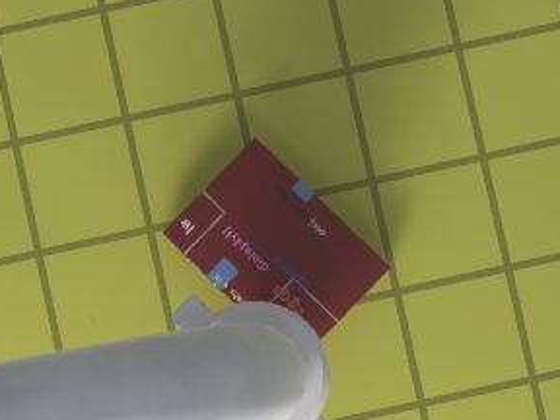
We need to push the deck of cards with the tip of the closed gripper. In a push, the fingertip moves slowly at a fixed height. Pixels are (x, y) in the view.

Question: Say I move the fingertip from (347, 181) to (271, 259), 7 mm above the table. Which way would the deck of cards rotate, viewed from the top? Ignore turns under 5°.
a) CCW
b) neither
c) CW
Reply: b
